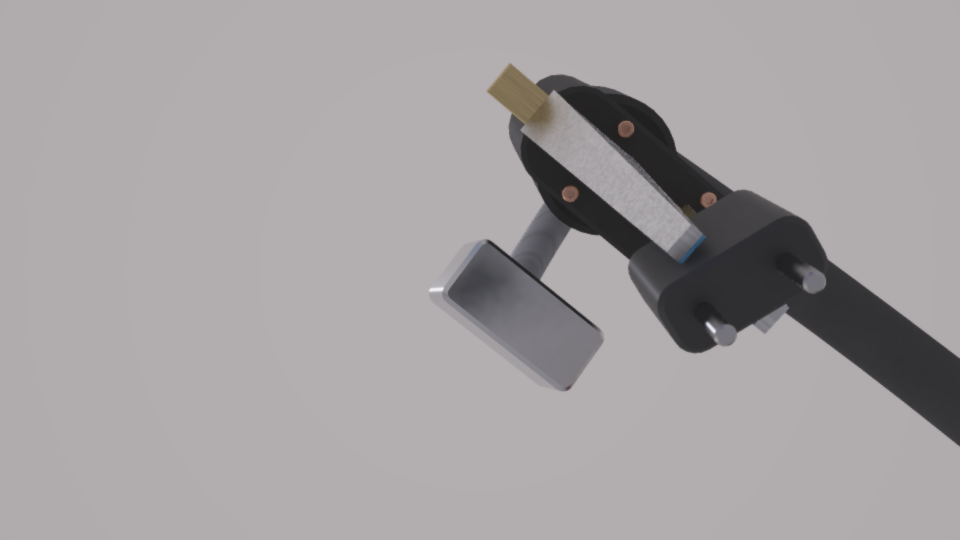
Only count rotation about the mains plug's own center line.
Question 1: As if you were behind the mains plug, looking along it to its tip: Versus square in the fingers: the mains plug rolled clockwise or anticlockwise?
Anticlockwise

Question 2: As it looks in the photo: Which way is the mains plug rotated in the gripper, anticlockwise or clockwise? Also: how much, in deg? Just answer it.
18° clockwise
